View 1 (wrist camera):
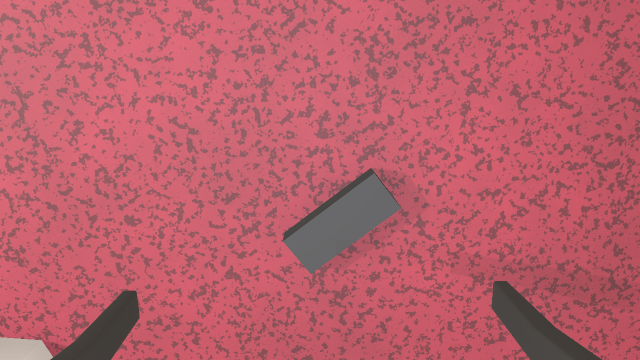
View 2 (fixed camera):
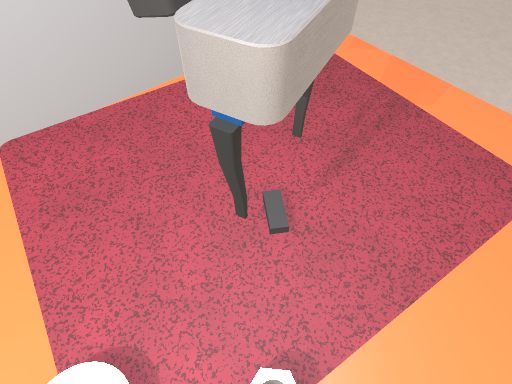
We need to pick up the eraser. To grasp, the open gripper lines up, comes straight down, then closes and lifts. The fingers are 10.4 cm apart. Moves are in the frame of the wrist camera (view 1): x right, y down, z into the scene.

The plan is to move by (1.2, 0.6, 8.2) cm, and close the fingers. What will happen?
A finger catches its edge, and pushes it aside.

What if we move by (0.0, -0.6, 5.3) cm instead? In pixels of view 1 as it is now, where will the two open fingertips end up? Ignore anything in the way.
(188, 254) and (445, 248)

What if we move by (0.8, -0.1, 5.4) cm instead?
(210, 267) and (464, 261)

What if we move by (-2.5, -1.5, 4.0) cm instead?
(113, 237) and (389, 230)
